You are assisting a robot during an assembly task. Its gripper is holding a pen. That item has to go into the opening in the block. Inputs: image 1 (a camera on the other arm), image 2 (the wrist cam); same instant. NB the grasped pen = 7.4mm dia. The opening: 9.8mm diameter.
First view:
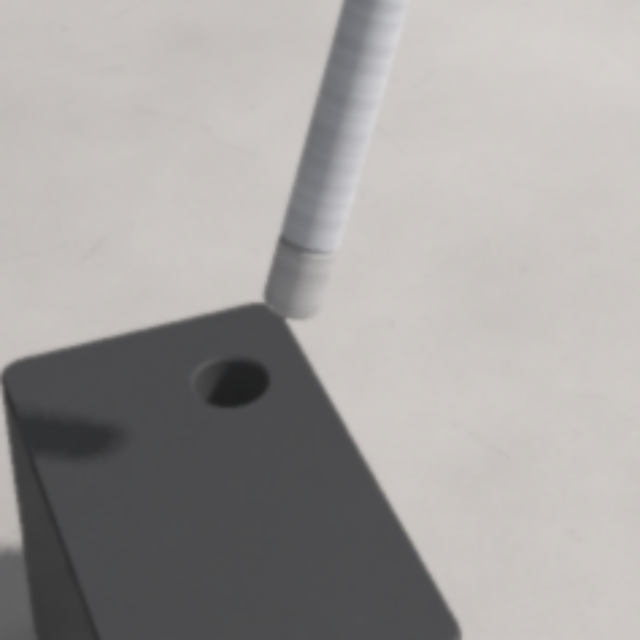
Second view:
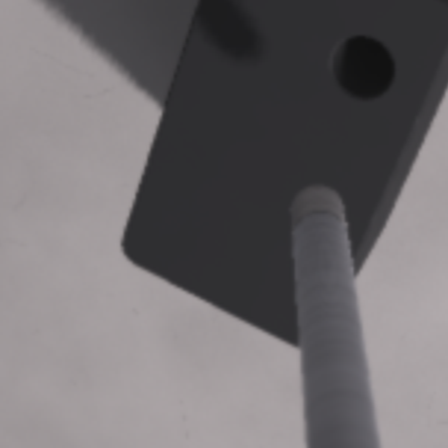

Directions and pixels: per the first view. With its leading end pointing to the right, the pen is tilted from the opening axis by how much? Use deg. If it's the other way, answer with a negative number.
-16.0
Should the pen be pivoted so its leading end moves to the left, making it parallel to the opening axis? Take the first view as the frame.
no
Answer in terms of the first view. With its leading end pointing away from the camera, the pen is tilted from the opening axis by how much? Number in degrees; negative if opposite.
-11.9
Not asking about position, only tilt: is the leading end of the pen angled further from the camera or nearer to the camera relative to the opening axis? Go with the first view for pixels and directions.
nearer
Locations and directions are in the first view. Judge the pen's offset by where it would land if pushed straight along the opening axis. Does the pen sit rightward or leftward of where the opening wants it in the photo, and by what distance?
Rightward, 8.0 mm
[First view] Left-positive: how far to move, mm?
8.0 mm
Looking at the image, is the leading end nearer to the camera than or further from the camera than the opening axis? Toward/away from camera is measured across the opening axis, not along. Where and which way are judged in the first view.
nearer
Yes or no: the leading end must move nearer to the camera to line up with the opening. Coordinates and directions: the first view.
no
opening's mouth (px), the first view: (230,381)
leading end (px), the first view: (289,309)
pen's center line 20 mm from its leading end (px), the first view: (331,161)
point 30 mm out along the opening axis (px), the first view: (220,196)
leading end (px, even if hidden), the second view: (316,205)
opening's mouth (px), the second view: (362,67)
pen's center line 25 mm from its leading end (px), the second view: (326,295)
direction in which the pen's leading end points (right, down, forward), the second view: [0.00, -0.36, 0.93]
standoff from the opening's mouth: 21.0 mm
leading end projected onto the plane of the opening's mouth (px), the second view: (355,152)
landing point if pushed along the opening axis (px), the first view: (294,438)
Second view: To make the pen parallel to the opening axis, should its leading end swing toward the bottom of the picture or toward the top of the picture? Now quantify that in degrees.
0.3 deg down
